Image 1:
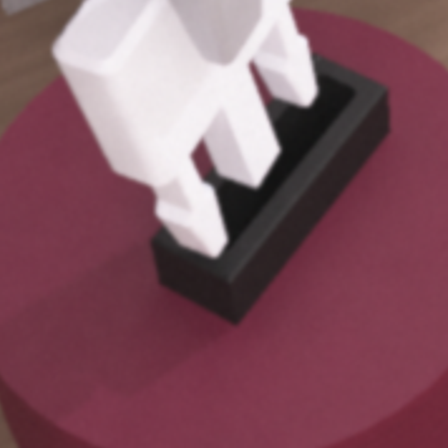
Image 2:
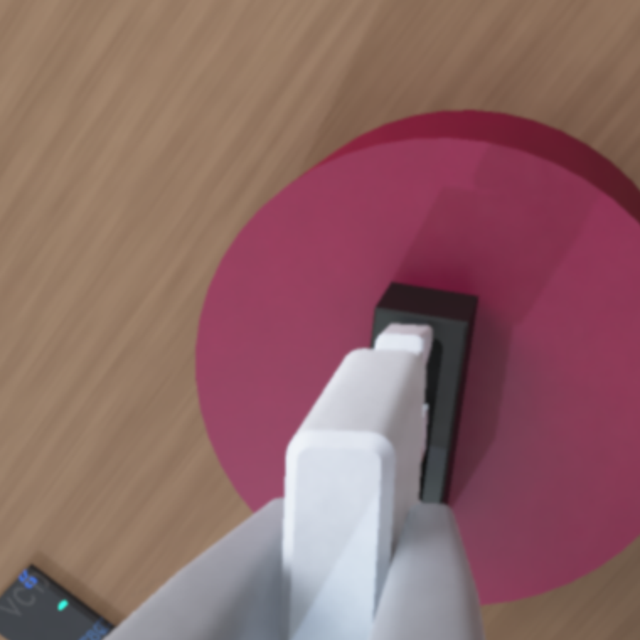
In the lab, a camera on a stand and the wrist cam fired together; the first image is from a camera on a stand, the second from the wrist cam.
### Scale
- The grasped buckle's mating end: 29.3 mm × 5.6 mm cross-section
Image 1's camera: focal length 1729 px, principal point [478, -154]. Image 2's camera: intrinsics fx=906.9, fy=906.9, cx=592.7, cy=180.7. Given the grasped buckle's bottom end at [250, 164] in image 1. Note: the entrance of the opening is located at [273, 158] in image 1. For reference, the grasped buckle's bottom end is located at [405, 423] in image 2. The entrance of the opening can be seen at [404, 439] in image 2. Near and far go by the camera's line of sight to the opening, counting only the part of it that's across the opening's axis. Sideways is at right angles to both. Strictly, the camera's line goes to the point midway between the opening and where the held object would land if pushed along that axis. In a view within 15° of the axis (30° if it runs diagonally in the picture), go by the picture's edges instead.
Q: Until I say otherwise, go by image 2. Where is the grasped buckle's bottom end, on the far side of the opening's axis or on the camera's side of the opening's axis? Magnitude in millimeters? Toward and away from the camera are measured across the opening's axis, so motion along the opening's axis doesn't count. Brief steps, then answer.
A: Image 2: tip at [405, 423], opening at [404, 439]
Image 1: tip at [250, 164], opening at [273, 158]
Let g be the gap along the axis, d the offset away from image 2's camera, and s the offset to the right in image 2
s ≈ -0.8 mm
In image 2 it looks -1.8 mm out along the axis: 0.53 g + 0.85 d = -1.8
In image 1 it looks -3.1 mm across the axis (right is positive): 0.82 d - 0.58 s = -3.1
Solving: g = 3.6 mm, d = -4.3 mm
Answer: Camera's side, 4.3 mm

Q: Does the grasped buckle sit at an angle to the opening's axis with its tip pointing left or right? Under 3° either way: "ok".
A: ok

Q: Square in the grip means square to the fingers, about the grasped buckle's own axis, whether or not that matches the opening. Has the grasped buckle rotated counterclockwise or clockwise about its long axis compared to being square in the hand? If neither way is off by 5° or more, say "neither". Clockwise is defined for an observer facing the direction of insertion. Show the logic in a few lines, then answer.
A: Across its tip, its midline runs from [383, 422] to [426, 424]
Square in the fingers, that would run from [383, 422] to [426, 424]
So it's rolled about 0°
Answer: neither

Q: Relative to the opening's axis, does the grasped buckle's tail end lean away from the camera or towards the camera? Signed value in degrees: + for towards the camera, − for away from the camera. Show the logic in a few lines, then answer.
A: If it were straight, the grasped buckle would be seen about 31° from end-on
It's seen about 23° from end-on
Its tail end leans 31 - 23 = 8° towards the camera, so its tip points away from the camera
Answer: 8

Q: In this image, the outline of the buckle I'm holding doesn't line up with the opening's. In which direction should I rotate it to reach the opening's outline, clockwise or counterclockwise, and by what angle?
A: Clockwise, 5°.

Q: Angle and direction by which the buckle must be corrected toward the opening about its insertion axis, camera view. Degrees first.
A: 5° clockwise

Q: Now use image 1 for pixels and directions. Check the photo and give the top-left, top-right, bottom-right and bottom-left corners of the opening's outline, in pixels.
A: [318, 70], [360, 90], [224, 255], [180, 231]

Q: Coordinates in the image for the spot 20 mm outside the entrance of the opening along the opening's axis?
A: [261, 57]

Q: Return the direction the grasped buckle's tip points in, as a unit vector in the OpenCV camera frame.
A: [0.12, 0.67, 0.73]

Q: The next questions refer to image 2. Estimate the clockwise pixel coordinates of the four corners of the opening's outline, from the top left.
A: [392, 331], [444, 339], [416, 540], [367, 533]

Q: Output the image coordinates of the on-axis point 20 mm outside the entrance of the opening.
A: [367, 530]

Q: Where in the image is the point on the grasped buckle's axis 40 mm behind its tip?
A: [342, 600]

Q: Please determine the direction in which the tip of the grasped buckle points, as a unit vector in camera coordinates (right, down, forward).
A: [-0.07, -0.11, 0.99]

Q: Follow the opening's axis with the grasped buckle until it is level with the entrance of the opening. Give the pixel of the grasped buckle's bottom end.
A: [410, 410]

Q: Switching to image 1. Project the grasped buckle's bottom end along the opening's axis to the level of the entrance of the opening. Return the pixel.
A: [252, 181]
